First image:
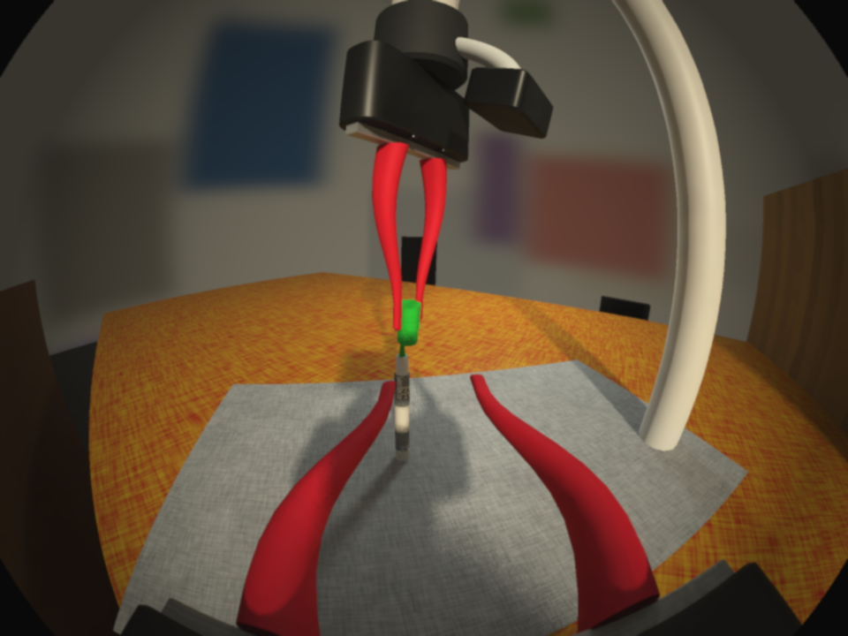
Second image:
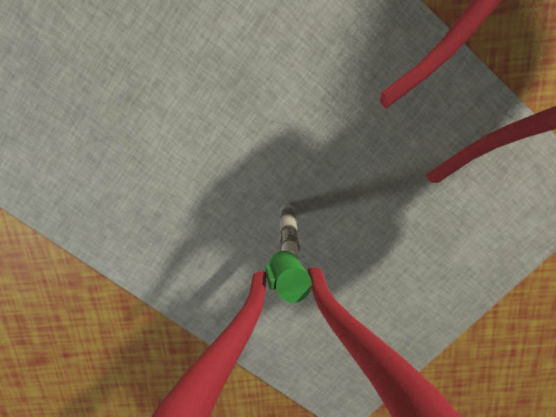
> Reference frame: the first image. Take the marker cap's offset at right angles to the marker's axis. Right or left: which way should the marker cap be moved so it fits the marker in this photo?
left
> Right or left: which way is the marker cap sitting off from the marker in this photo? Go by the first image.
right
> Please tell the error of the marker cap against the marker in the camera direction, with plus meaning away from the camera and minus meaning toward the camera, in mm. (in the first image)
+1.7 mm
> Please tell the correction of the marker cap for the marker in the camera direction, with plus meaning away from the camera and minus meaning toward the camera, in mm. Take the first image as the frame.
-1.7 mm
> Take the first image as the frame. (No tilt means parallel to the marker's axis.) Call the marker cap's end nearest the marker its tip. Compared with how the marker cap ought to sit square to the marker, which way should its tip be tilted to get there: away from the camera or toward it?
Toward it
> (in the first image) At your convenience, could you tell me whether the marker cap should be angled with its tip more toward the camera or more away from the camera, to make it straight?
Toward
